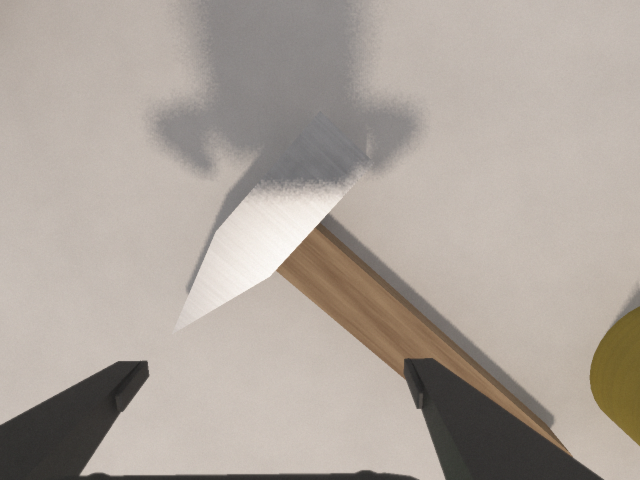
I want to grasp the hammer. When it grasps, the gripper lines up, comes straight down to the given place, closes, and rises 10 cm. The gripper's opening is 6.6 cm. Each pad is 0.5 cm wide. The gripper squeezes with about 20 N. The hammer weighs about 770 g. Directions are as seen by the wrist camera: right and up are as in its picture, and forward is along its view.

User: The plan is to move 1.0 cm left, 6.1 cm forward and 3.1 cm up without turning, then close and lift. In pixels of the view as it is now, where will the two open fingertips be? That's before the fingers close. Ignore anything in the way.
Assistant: (190, 243) and (348, 242)

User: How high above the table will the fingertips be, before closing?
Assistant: 3.9 cm

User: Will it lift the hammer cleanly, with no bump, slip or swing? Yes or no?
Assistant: No

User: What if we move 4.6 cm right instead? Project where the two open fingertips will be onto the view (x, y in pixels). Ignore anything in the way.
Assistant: (326, 367) and (580, 365)

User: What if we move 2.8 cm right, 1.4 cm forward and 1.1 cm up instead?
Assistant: (264, 313) and (487, 311)
